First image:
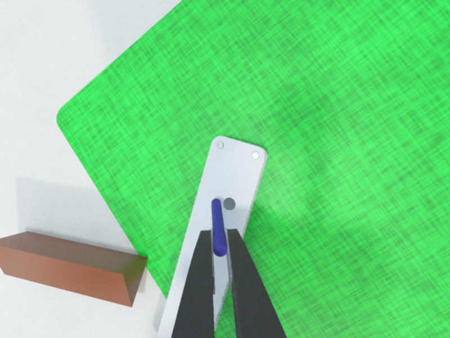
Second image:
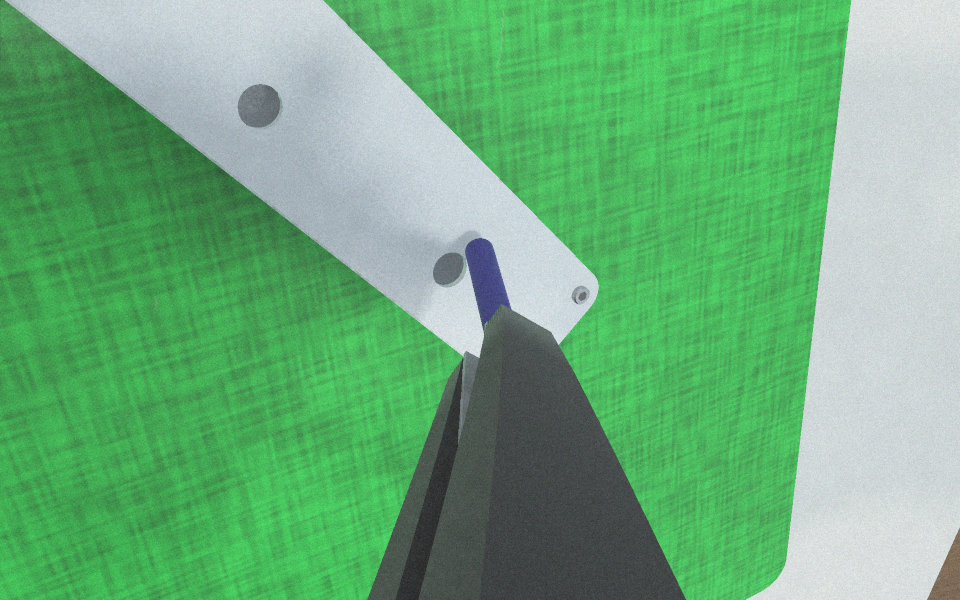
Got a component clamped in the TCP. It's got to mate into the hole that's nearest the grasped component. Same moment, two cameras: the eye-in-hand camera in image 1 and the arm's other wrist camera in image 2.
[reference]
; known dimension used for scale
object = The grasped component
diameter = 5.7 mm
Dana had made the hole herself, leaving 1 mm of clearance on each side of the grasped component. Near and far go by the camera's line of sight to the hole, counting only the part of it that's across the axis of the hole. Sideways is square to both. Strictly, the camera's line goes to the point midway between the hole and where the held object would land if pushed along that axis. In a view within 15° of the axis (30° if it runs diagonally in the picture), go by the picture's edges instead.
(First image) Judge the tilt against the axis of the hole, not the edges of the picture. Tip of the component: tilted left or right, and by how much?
Left by 16°

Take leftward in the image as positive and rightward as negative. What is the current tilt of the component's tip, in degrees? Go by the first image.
16°

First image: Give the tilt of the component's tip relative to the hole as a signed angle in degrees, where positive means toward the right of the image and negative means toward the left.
-16°

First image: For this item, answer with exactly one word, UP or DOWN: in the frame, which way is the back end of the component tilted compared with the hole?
DOWN

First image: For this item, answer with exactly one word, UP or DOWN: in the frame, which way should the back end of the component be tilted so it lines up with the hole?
UP

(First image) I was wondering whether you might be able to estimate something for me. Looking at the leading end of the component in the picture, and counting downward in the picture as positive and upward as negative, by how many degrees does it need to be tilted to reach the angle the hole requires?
+15°

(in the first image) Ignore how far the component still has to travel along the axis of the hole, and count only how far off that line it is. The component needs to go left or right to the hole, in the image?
Right

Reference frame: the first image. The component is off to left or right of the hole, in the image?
Left

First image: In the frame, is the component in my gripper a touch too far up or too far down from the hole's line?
up

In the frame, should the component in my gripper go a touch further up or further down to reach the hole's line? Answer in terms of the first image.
down
